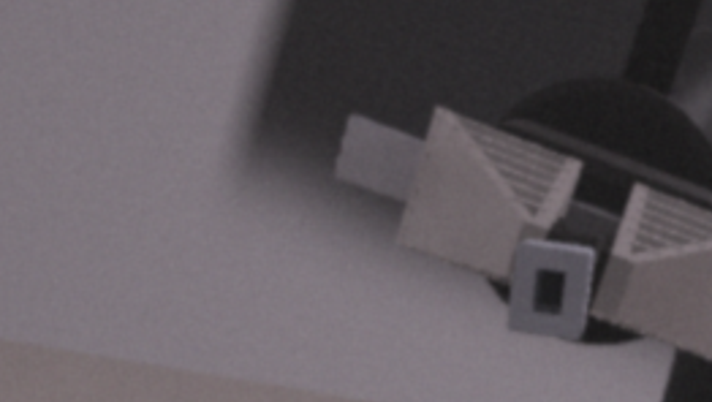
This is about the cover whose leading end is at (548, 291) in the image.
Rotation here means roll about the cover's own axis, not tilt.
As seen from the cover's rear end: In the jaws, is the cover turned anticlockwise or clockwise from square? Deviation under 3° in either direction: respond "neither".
clockwise

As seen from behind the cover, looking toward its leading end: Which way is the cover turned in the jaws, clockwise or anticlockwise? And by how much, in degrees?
clockwise, 12°

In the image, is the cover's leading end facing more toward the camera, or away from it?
toward
